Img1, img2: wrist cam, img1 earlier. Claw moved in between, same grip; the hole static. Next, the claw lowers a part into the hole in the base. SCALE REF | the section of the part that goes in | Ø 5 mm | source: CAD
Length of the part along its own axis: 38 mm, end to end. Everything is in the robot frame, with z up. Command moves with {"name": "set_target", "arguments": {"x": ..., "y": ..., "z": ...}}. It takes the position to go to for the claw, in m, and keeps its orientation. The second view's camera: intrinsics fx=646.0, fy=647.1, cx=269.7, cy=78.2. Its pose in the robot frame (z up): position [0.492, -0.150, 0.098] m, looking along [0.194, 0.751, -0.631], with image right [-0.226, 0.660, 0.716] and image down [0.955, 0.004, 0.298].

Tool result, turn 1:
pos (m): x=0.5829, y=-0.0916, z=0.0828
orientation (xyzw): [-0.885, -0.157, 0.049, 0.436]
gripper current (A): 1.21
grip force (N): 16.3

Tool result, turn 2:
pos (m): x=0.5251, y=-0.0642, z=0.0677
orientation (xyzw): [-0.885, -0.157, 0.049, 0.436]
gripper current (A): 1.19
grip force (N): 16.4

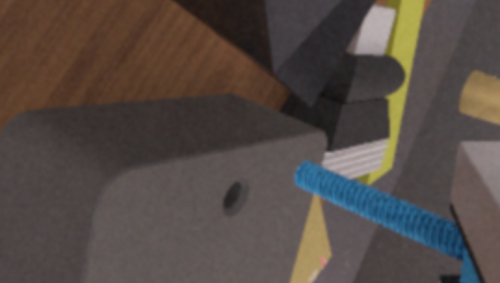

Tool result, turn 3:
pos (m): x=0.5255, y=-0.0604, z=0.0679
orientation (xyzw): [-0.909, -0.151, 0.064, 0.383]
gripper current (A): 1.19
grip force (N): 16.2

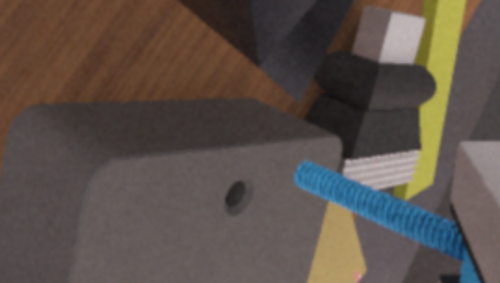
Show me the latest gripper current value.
1.19 A
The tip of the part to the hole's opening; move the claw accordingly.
{"name": "set_target", "arguments": {"x": 0.5341, "y": -0.0636, "z": 0.0575}}
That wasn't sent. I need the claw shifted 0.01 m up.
{"name": "set_target", "arguments": {"x": 0.5255, "y": -0.0604, "z": 0.0779}}
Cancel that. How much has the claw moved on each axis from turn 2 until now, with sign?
x=0.0004, y=0.0038, z=0.0002
